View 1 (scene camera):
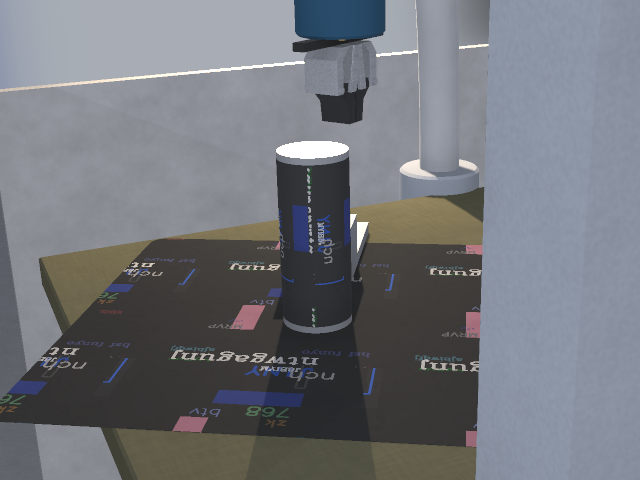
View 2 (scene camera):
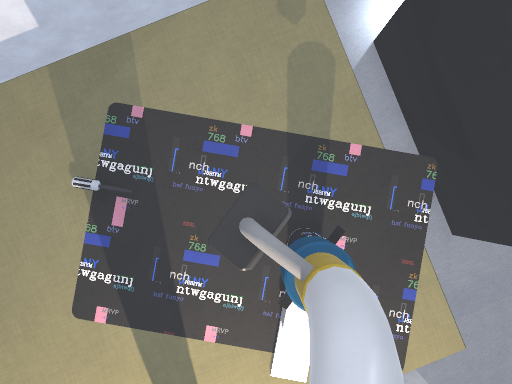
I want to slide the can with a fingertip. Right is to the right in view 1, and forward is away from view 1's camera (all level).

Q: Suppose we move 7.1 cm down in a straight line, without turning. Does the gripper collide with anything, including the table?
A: Yes.
